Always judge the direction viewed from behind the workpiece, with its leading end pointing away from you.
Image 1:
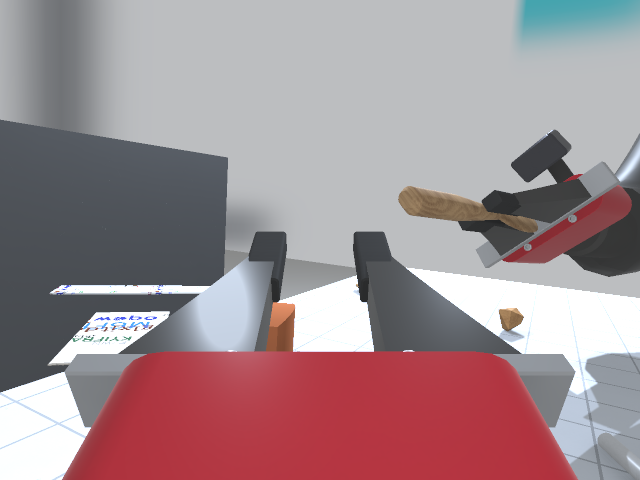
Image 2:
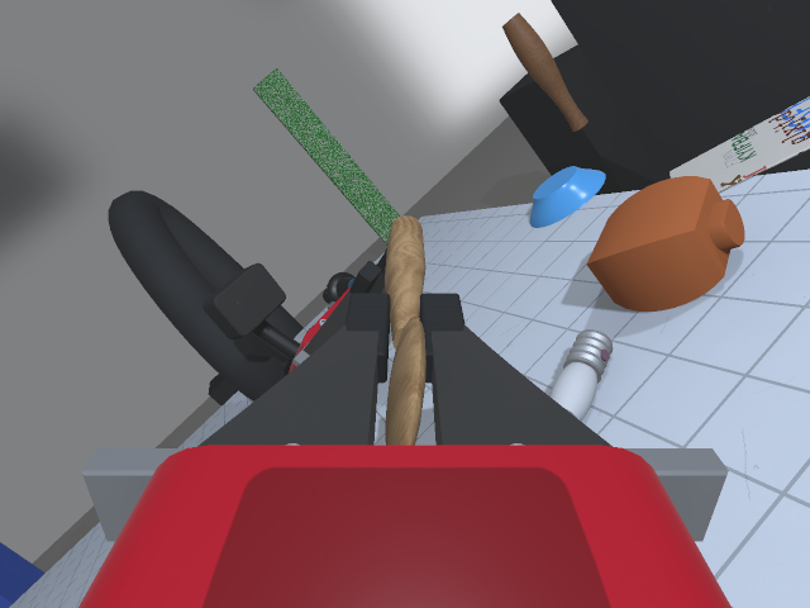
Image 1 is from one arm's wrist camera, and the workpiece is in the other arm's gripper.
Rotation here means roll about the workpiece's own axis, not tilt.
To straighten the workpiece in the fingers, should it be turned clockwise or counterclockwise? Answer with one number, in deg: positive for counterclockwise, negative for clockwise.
+13.4
